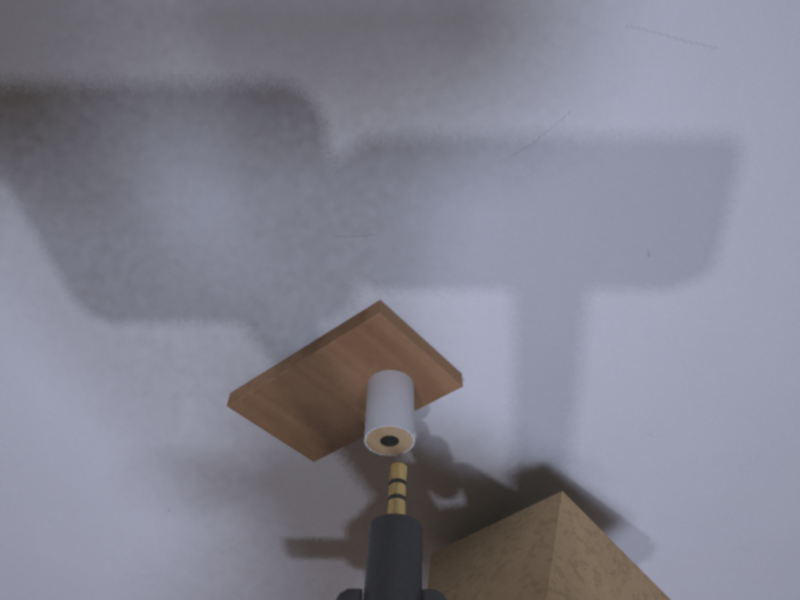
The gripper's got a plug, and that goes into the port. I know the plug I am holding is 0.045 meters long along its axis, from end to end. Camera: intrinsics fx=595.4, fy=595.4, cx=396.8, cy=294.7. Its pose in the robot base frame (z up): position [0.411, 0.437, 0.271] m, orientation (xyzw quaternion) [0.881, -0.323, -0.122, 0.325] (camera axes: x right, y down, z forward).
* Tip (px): (398, 465)
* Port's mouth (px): (389, 441)
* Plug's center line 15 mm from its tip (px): (395, 533)
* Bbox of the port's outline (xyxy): [379, 435, 399, 446]
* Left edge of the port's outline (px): (379, 440)
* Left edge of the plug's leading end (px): (392, 465)
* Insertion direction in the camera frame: [0.00, -0.65, 0.76]
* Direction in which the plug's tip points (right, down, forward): [0.04, -0.62, 0.79]
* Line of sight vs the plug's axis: 54°
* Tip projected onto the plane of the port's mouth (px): (398, 449)
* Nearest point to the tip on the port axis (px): (389, 457)
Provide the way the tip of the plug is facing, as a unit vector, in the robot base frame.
[0.00, -0.06, -1.00]
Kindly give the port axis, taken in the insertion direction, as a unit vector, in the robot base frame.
[0.00, 0.00, -1.00]
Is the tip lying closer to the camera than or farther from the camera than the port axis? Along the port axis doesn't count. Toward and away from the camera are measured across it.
Farther
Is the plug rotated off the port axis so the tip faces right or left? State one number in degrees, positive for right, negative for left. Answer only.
2
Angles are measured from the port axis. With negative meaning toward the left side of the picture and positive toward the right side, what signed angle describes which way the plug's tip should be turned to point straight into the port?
-2°
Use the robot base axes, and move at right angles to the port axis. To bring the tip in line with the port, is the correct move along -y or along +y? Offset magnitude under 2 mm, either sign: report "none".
+y
